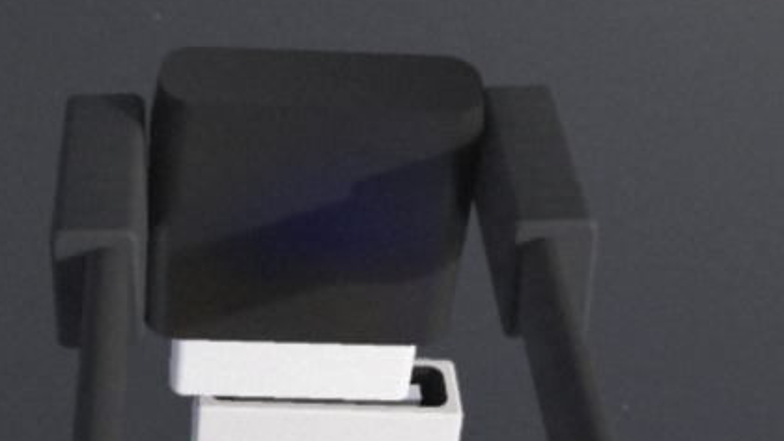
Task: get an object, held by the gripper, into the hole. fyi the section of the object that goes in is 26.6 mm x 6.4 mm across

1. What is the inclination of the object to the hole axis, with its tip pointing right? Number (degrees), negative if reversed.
-1

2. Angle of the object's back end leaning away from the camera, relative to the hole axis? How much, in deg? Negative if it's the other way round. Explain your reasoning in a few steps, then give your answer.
Tip at x=288, y=376
30 mm back along its center line: x=310, y=179
If it were straight, that would be at x=309, y=157
The difference has a component of 19.7 px towards the camera
At about 5.55 px/mm, that's 19.7 / 5.55 = 3.5 mm
Its back end leans asin(3.5 / 30) = 7° that way, so its tip points away from the camera
So: -7

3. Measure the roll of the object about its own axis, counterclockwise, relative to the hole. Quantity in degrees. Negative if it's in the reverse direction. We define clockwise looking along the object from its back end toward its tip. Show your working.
Across its tip, its midline runs from x=170, y=373 to x=405, y=379
Matched to the hole, that would run from x=170, y=372 to x=405, y=380
So it's rolled about 0°
So: 0

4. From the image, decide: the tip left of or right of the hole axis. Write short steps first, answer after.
Tip at x=288, y=376, hole at x=327, y=382
Gap along the axis ≈ 1.4 mm
Pushed straight in, it lands at x=287, y=385
Its miss has a component of 39.4 px left
Scale that way ≈ 8.83 px/mm
Offset = 39.4 / 8.83 = 4.5 mm
So: left

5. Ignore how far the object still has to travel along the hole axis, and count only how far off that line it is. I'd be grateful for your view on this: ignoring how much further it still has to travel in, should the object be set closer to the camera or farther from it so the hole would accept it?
farther

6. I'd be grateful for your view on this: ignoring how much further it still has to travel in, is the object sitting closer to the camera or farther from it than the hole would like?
closer

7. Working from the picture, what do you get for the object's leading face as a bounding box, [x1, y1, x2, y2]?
[170, 351, 408, 401]

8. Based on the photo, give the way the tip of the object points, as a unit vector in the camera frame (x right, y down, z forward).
[-0.06, 0.80, 0.60]

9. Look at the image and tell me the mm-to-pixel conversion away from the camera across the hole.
6.0
